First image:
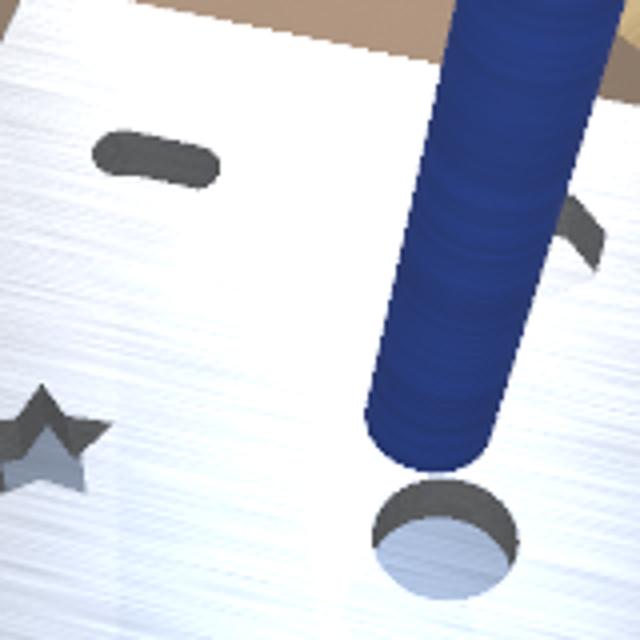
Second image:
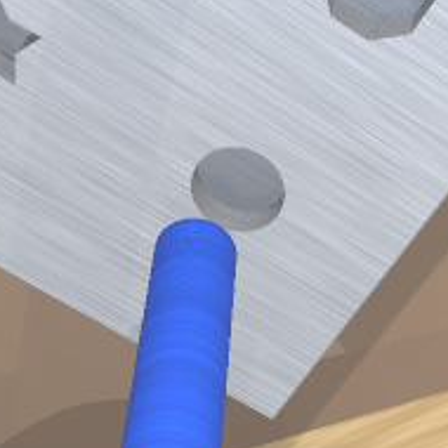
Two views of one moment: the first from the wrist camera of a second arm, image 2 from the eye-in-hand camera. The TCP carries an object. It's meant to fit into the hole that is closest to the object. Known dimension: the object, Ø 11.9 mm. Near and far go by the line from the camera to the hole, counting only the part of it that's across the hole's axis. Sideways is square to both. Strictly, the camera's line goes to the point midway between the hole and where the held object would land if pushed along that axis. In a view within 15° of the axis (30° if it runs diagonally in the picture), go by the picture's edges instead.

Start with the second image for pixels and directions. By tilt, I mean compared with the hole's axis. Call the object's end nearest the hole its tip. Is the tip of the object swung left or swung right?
It's swung left.
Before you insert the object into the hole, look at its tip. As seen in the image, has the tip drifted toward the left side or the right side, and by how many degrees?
The left side, 5.5 degrees
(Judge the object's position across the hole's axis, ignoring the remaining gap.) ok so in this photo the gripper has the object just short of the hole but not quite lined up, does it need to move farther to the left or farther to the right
farther to the right
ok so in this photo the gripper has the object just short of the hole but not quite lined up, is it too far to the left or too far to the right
too far to the left
